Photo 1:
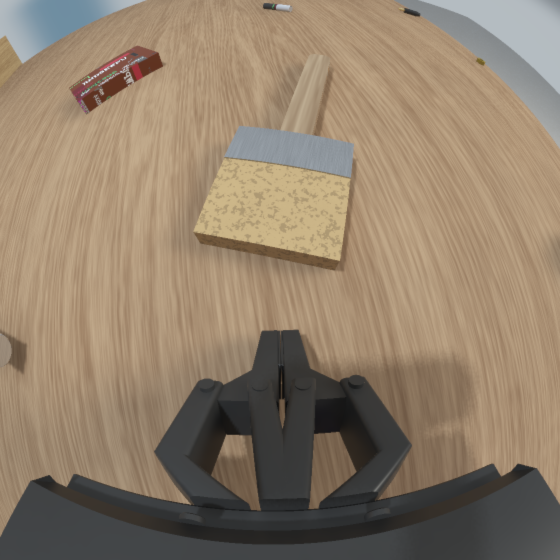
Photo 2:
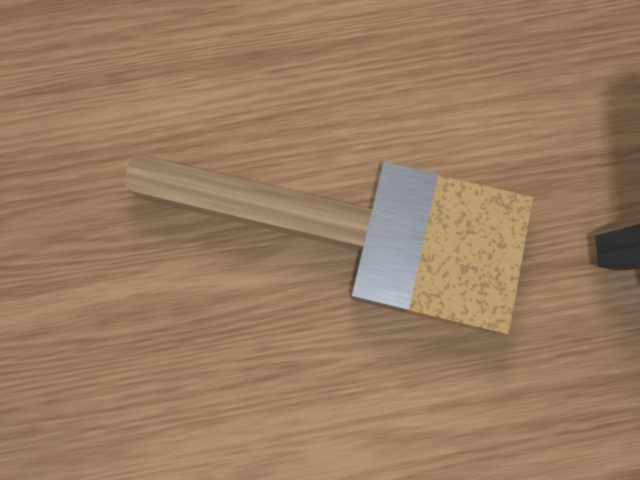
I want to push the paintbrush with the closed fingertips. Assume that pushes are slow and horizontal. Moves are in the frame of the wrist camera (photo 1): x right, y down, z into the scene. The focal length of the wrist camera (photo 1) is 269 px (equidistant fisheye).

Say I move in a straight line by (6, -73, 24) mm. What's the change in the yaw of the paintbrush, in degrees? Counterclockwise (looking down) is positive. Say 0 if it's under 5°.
0
